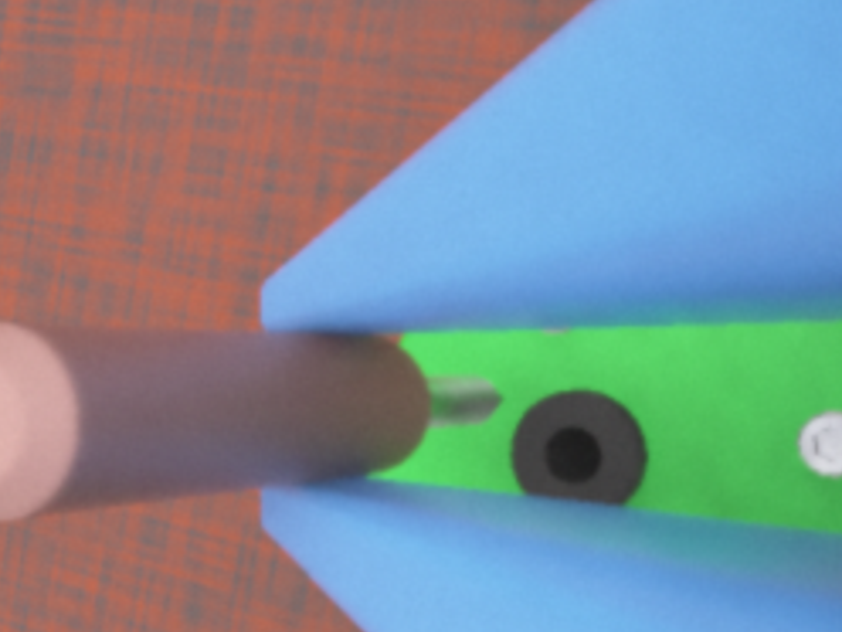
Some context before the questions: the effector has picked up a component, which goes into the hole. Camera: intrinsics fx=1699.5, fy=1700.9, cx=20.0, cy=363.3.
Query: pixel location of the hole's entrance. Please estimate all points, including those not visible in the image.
(572, 455)

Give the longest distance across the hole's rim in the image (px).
59 px

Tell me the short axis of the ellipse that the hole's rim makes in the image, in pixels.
56 px

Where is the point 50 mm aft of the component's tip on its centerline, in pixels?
(231, 411)

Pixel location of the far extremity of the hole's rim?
(544, 457)

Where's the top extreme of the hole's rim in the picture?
(569, 426)

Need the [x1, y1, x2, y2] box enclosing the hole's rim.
[544, 426, 601, 484]

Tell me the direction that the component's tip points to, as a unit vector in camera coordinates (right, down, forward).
[0.59, 0.00, 0.81]

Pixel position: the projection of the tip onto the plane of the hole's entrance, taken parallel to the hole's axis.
(526, 397)

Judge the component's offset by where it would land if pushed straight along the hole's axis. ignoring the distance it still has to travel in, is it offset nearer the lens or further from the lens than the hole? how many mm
further from the lens, 4 mm

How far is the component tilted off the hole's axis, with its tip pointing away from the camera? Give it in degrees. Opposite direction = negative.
0

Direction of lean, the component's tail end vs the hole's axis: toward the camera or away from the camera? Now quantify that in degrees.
0°
